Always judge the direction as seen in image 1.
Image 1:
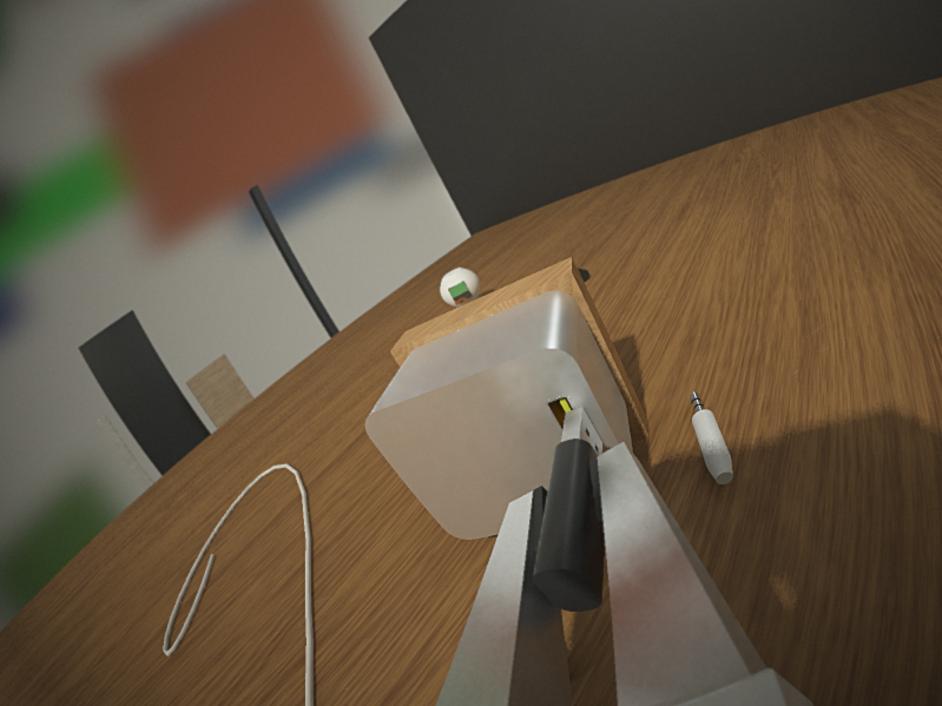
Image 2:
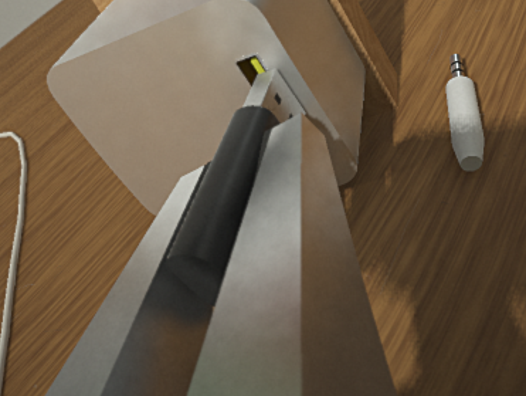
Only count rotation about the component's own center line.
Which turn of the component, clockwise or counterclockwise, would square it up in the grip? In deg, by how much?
counterclockwise, 9°
